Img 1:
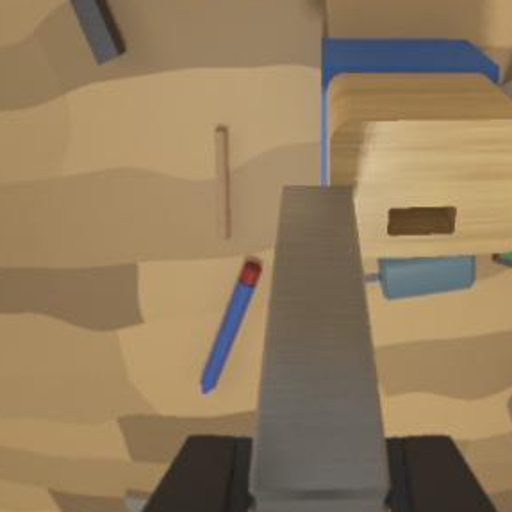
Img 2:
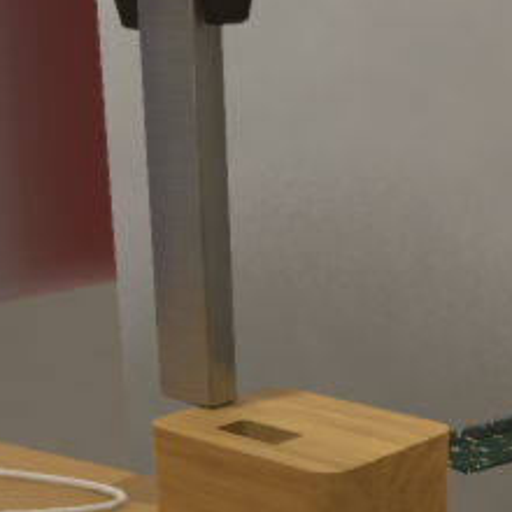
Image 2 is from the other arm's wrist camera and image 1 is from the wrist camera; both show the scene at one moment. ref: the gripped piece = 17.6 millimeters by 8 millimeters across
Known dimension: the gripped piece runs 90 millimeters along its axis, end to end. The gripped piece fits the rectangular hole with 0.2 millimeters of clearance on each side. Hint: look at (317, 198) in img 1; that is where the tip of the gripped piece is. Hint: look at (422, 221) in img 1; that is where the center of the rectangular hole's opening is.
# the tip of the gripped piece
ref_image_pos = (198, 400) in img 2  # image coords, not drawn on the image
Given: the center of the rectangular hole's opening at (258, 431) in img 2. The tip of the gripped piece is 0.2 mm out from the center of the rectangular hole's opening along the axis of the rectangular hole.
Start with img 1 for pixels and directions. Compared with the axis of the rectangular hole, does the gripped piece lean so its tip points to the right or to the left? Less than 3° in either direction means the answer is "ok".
ok

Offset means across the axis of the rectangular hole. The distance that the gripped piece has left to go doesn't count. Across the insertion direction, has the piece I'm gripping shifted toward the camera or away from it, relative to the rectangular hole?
It has shifted toward the camera.

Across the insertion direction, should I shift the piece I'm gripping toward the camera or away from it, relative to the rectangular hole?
I should shift it away from the camera.

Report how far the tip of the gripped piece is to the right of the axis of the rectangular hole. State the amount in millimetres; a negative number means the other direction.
-25.3

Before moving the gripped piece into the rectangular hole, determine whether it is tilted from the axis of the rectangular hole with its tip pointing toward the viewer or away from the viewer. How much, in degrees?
0°

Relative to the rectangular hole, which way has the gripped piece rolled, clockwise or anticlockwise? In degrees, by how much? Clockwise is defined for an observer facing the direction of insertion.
0°
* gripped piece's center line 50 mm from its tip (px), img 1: (318, 323)
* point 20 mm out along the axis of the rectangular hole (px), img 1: (435, 262)
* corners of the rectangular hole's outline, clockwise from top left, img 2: (213, 428), (244, 418), (305, 434), (274, 445)
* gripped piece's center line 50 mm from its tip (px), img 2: (187, 171)
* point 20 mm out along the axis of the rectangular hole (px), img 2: (254, 334)
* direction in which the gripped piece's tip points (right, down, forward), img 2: [-0.01, 0.97, 0.25]
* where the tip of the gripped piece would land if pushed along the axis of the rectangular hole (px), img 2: (198, 401)
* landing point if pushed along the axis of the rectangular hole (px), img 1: (317, 198)

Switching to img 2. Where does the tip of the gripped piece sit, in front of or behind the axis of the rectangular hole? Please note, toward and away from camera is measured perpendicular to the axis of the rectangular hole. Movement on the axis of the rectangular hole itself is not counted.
behind
